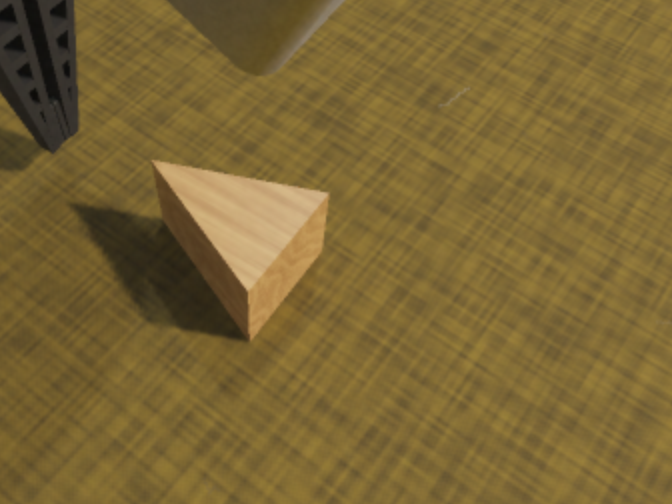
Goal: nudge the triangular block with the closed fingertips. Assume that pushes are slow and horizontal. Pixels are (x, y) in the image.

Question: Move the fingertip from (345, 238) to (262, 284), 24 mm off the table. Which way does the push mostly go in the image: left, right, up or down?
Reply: left

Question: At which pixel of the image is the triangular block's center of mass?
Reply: (243, 242)

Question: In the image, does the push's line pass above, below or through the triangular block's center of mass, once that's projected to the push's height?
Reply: Below it

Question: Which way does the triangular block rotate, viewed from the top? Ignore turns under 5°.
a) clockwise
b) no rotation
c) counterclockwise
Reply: a
